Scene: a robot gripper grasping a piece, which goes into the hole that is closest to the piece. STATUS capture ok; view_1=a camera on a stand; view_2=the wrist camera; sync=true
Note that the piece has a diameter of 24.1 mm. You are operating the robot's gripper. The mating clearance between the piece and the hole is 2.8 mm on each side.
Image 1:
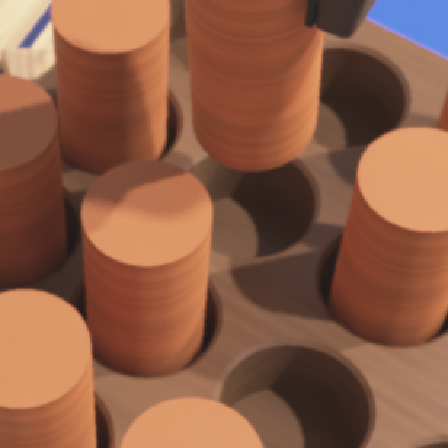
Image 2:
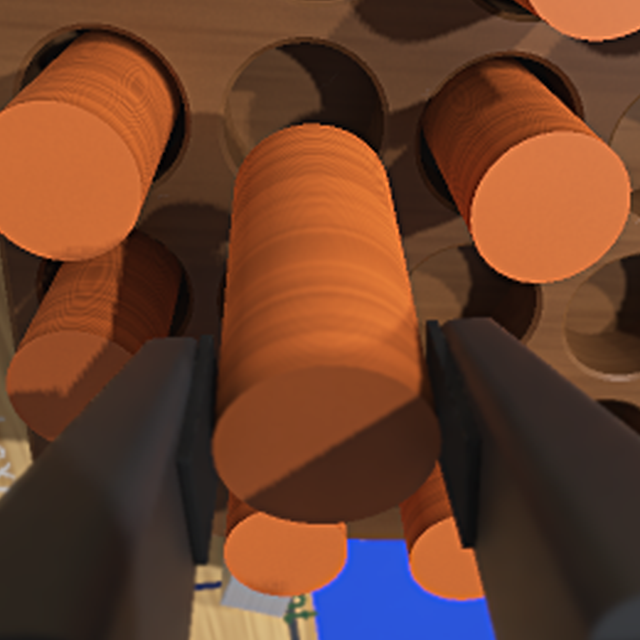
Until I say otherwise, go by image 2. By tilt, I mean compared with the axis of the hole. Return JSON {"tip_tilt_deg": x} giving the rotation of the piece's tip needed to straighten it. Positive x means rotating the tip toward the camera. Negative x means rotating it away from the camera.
{"tip_tilt_deg": -8}

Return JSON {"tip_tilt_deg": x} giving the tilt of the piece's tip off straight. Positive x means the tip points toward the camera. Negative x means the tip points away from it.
{"tip_tilt_deg": 8}

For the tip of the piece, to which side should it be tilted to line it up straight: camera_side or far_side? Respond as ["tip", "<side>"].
["tip", "far_side"]

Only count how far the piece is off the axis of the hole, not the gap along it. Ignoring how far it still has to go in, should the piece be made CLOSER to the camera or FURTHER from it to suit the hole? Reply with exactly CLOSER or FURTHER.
CLOSER

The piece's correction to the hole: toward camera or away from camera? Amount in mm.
Toward camera, 2.3 mm.

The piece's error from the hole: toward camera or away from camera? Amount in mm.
Away from camera, 2.3 mm.
